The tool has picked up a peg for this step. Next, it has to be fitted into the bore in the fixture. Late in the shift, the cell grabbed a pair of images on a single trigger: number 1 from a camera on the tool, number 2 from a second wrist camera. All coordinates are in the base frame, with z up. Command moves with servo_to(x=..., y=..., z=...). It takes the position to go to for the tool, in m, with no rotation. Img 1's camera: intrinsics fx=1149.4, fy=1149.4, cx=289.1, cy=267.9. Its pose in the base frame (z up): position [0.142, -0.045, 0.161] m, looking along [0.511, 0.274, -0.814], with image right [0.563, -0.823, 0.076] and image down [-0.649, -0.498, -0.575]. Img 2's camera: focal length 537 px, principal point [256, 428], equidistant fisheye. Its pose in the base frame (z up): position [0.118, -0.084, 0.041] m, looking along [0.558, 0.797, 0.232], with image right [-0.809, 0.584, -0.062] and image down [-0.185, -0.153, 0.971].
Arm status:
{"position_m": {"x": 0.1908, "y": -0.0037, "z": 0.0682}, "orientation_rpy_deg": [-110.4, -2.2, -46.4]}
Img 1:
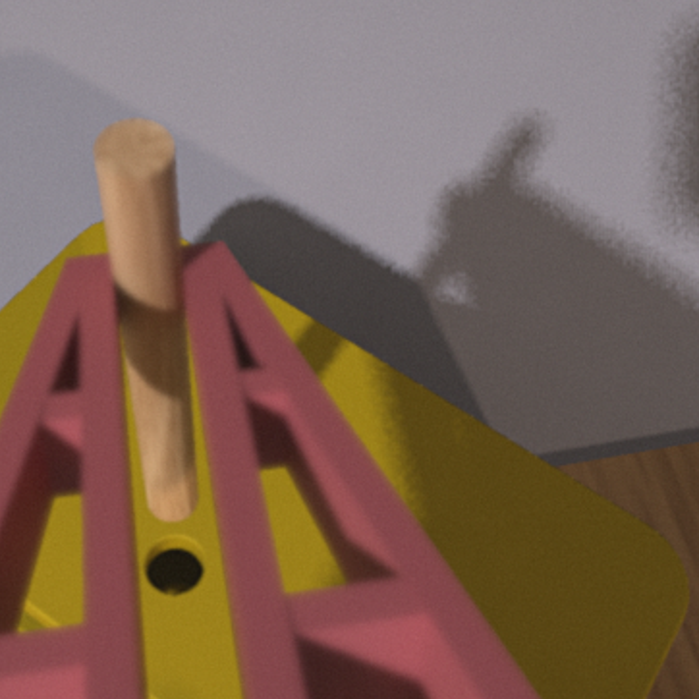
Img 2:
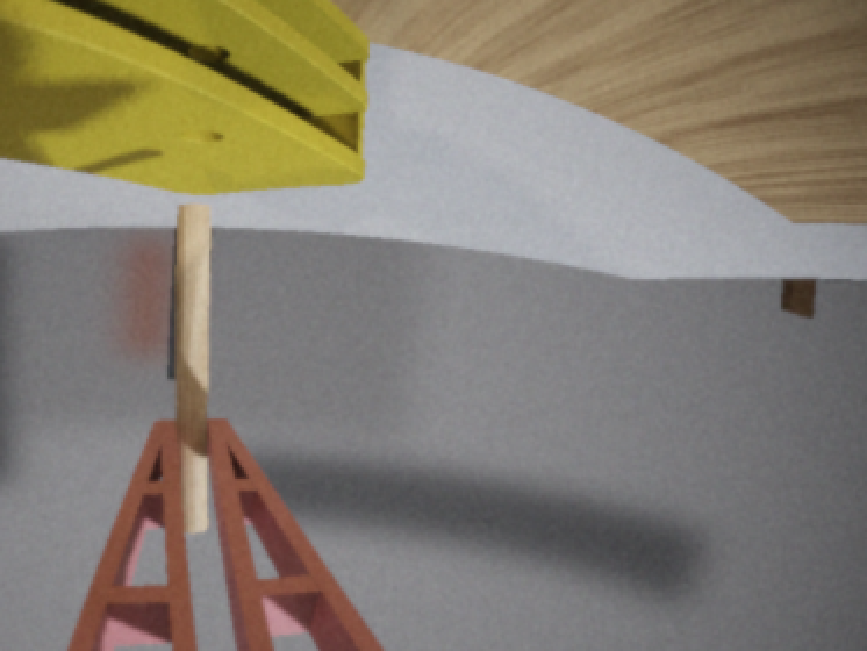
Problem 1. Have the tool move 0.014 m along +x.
servo_to(x=0.2048, y=-0.0037, z=0.0682)
